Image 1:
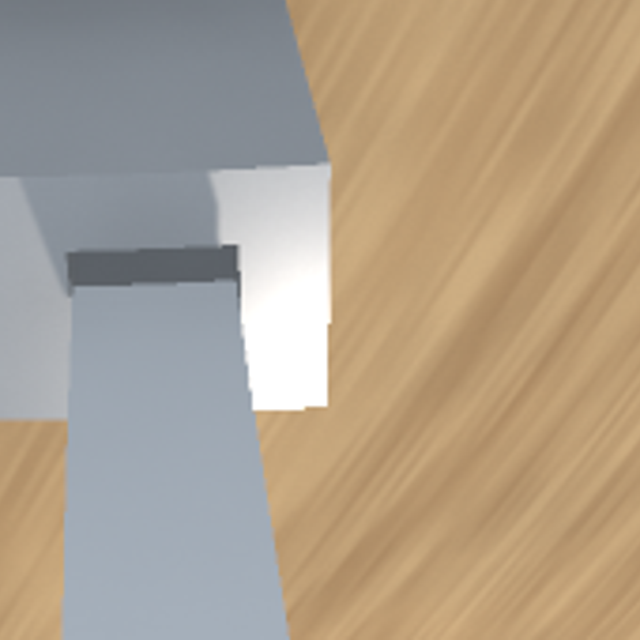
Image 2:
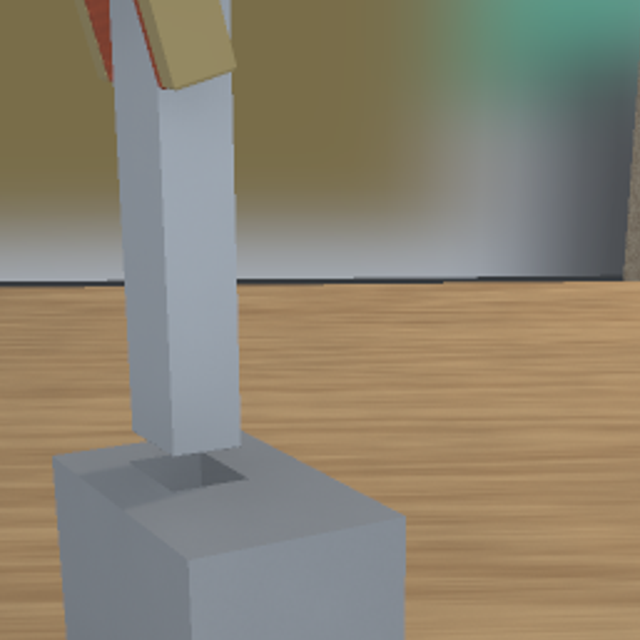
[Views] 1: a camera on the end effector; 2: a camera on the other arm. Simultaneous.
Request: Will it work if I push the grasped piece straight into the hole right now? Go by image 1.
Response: Yes. It's lined up and straight, so push it straight in.
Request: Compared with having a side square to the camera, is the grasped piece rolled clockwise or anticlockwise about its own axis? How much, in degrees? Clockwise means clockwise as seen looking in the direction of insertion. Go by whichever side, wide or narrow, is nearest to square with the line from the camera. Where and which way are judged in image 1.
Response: Anticlockwise, 1°
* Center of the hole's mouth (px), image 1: (155, 296)
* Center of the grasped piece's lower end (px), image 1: (157, 325)
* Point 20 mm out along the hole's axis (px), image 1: (160, 396)
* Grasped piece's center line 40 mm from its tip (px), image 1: (170, 559)
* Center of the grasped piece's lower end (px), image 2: (185, 439)
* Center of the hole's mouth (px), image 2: (187, 470)
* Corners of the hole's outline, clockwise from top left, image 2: (127, 461), (200, 450), (248, 478), (172, 492)
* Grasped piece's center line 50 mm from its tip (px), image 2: (174, 169)
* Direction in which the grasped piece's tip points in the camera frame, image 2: [0.00, 0.94, 0.33]
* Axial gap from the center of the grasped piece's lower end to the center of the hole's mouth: 6.1 mm
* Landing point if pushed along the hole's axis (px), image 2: (187, 470)
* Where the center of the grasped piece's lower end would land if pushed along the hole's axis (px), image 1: (155, 296)
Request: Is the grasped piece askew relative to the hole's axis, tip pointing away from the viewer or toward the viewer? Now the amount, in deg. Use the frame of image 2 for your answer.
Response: 0°
